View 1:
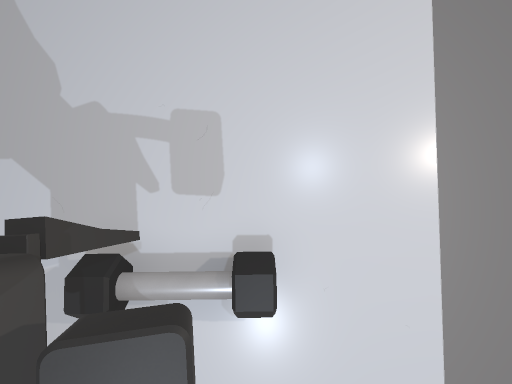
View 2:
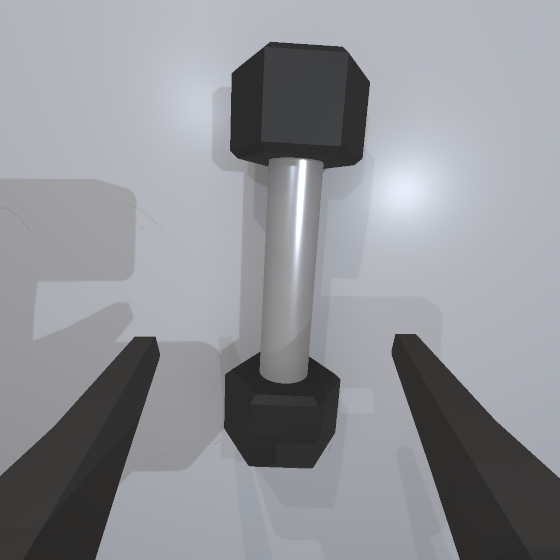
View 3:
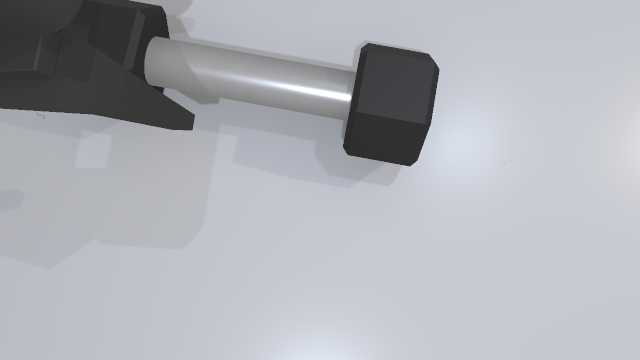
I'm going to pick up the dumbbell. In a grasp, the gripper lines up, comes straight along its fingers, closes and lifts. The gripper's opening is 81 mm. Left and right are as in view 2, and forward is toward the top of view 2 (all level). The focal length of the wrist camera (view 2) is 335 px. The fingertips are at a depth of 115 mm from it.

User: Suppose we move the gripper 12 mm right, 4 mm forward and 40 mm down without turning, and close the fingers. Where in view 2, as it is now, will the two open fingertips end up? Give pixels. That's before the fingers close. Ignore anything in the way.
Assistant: (214, 301) and (391, 300)

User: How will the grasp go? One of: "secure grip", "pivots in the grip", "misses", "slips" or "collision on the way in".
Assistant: slips

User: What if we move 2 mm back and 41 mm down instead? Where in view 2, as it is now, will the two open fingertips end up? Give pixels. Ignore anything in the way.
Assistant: (188, 314) and (362, 312)

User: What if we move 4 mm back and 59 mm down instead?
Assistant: (197, 305) and (353, 304)

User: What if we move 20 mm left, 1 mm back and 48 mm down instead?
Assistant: (149, 308) and (317, 307)

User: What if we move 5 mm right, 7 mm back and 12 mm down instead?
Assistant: (183, 349) and (395, 347)
